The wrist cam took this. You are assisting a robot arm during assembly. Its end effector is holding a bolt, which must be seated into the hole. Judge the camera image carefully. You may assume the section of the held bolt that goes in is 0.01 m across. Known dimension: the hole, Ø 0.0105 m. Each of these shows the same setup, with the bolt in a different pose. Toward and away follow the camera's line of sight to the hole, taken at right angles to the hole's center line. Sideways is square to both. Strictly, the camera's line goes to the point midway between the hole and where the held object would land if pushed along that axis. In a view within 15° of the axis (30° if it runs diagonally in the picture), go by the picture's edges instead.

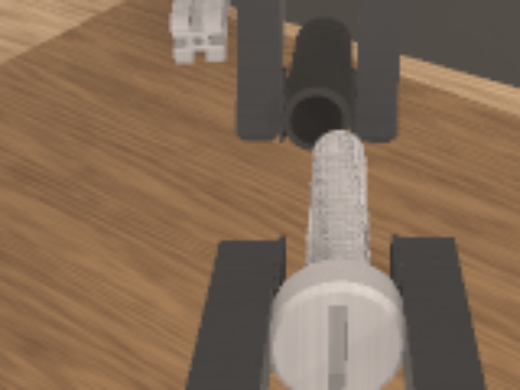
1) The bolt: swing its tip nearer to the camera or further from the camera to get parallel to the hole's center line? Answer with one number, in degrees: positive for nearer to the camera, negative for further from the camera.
0
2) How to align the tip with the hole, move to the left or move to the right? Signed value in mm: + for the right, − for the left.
-4.8
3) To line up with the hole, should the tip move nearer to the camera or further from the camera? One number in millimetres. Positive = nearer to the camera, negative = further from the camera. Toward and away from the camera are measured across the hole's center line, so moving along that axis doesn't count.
3.7
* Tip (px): x=339, y=152
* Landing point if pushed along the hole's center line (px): x=339, y=138
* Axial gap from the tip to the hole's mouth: 6.5 mm

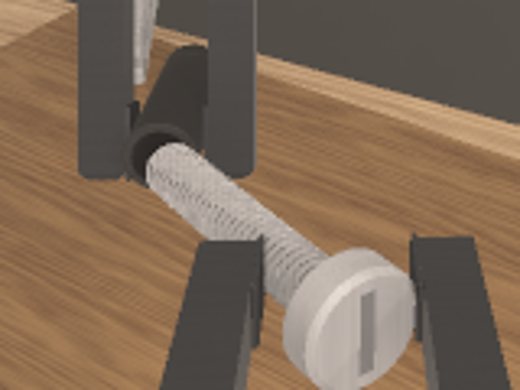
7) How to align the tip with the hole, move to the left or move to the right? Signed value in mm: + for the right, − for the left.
-2.3
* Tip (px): x=170, y=167
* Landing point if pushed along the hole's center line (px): x=173, y=157
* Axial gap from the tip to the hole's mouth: 4.3 mm

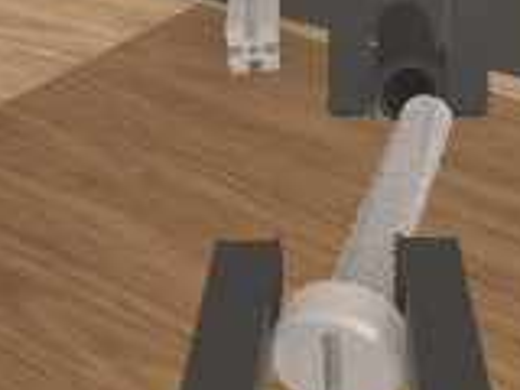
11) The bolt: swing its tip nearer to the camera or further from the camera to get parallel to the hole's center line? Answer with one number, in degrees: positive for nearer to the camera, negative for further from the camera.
-12
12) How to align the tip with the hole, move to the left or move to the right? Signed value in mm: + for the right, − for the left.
-2.8
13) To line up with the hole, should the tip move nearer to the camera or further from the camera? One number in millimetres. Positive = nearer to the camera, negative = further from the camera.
2.5
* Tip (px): x=427, y=115
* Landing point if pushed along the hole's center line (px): x=425, y=102
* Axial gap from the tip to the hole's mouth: 7.3 mm
